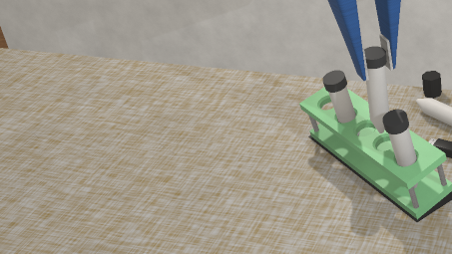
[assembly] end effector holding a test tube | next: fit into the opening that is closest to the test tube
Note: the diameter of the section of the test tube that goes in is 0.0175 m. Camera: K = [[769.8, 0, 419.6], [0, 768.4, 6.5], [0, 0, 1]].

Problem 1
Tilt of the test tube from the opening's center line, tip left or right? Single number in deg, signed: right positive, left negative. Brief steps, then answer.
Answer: Tip at [381, 131]
50 mm back along its center line: [376, 85]
If it were straight, that would be at [368, 89]
The difference has a component of 9.2 px right
At about 1.17 px/mm, that's 9.2 / 1.17 = 7.9 mm
Its rear end leans asin(7.9 / 50) = 9° that way, so its tip points left
Final answer: -9

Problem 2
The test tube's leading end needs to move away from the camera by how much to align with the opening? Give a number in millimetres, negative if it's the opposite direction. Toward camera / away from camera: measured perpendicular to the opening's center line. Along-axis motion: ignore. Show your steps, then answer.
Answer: Tip at [381, 131], opening at [384, 142]
Gap along the axis ≈ 10.5 mm
Pushed straight in, it lands at [383, 140]
Its miss has a component of 1.9 px away from the camera
Scale that way ≈ 0.74 px/mm
Offset = 1.9 / 0.74 = 2.6 mm
Final answer: -2.6

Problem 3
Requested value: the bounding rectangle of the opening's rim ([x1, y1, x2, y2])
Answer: [374, 134, 394, 149]

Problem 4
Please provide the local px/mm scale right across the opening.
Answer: 1.1
